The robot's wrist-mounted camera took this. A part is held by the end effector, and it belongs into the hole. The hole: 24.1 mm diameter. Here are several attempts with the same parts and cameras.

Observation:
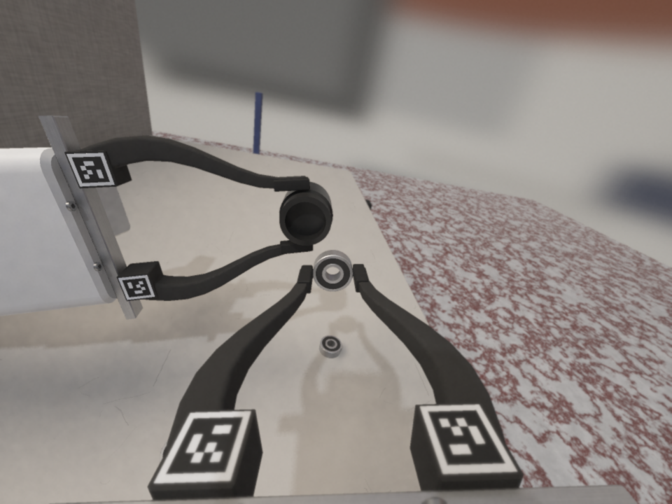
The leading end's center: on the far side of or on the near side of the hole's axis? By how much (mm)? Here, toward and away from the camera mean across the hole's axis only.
Far side, 27 mm

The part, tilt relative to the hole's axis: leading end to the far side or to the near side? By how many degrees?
Far side, 3.8°

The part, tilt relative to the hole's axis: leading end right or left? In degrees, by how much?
Right, 2.3°

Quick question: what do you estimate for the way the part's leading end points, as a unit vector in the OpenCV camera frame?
[-0.02, -0.37, 0.93]

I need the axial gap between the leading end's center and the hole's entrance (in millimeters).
7 mm

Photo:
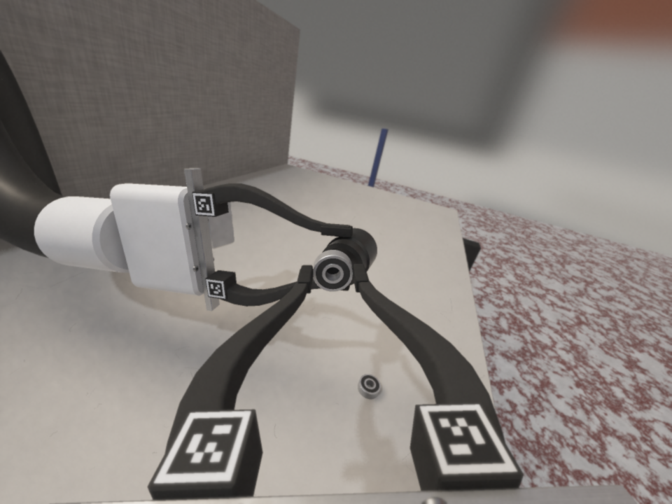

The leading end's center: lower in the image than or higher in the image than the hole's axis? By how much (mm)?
Higher, 4 mm

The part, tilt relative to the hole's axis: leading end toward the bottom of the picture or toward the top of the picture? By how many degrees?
Up, 2.1°

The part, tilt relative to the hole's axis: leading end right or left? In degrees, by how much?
Left, 21.8°

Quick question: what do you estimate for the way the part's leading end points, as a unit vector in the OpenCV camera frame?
[-0.02, -0.37, 0.93]

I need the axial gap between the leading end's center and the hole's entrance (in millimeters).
15 mm

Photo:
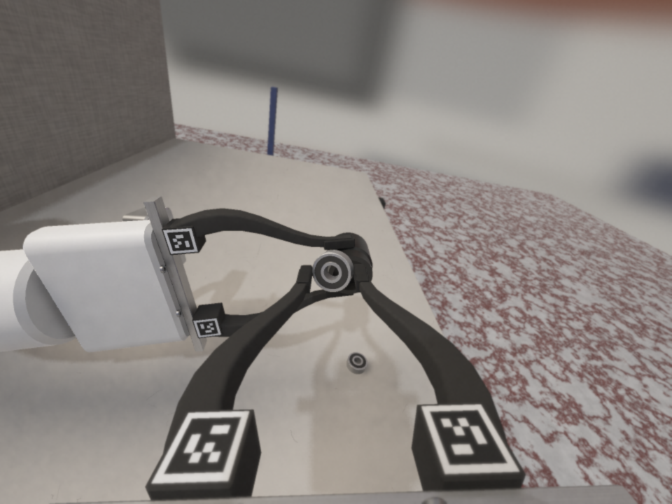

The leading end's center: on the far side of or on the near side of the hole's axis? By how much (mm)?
Near side, 15 mm

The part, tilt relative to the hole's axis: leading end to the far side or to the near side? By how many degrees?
Far side, 17.0°

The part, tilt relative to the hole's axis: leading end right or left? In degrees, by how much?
Right, 12.4°

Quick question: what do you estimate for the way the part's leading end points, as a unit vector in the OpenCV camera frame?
[0.22, -0.20, 0.96]

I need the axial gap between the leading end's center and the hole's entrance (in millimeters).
14 mm

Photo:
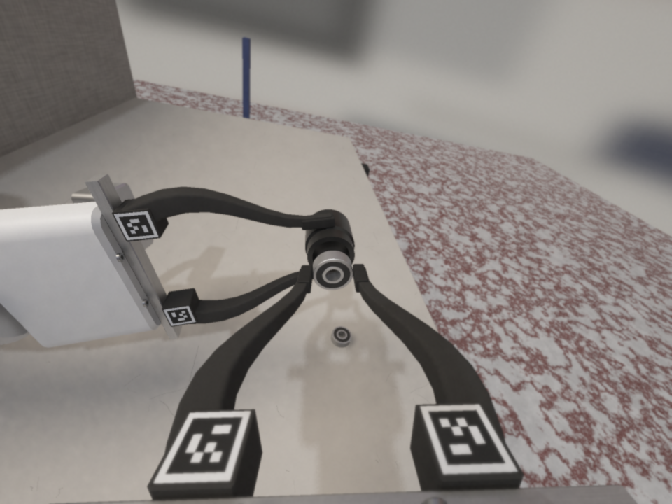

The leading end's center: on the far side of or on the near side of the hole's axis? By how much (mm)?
0 mm

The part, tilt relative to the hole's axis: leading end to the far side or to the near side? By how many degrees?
0.0°

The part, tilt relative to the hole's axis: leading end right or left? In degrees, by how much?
0.0°

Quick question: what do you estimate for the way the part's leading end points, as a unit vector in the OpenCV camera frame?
[-0.08, -0.56, 0.82]

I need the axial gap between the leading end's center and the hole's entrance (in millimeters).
10 mm

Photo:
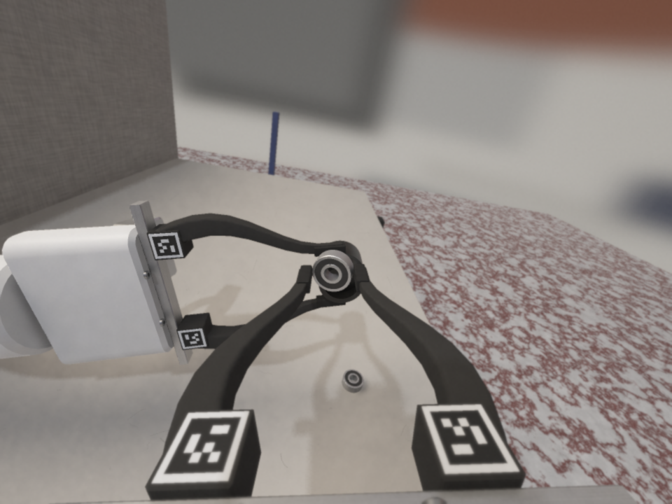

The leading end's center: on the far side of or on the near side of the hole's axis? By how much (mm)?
Near side, 16 mm

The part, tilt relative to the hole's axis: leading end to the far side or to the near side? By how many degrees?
0.0°

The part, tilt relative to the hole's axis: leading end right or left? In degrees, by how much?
Right, 13.8°

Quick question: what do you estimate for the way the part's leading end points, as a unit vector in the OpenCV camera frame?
[0.22, -0.40, 0.89]

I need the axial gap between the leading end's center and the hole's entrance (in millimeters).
8 mm

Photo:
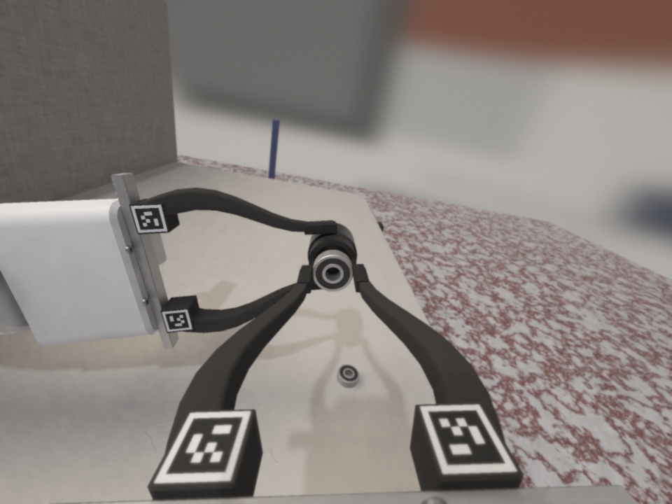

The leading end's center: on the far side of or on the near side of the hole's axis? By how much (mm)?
0 mm

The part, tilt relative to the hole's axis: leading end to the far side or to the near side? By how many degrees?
0.0°

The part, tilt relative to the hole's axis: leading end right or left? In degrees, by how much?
Left, 0.2°

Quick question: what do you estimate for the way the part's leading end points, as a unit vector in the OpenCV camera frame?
[-0.02, -0.37, 0.93]

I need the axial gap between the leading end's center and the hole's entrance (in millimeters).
8 mm

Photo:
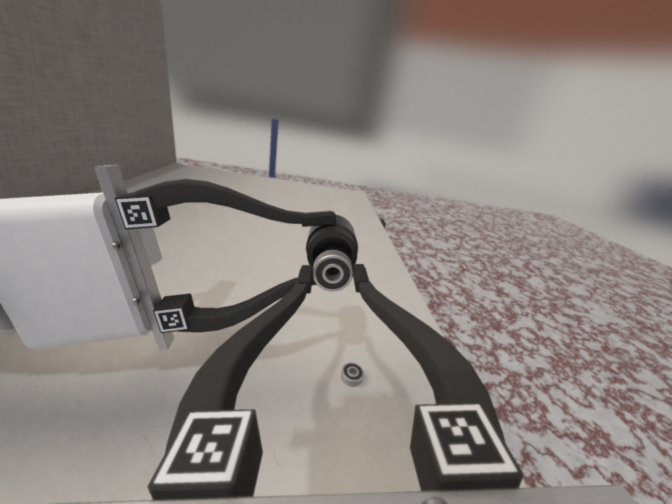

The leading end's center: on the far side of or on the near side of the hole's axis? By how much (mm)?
Far side, 8 mm

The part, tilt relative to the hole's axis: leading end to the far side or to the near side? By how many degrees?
0.0°

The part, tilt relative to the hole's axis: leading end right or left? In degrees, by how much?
0.0°

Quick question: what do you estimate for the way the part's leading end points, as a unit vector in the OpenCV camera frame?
[-0.02, -0.37, 0.93]

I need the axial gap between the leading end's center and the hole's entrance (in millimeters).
1 mm

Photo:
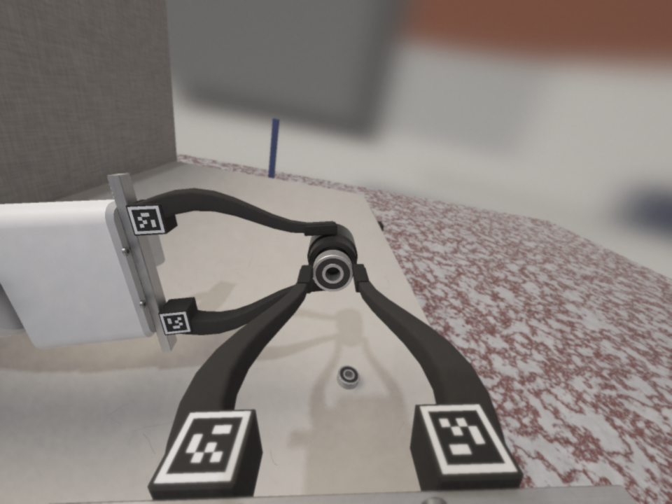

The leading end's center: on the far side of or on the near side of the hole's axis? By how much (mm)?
0 mm

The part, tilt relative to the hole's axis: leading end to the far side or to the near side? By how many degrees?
0.0°

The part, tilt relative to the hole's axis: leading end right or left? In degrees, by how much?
0.0°

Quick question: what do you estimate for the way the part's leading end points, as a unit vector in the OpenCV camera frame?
[-0.02, -0.37, 0.93]

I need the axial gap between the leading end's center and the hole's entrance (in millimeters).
5 mm
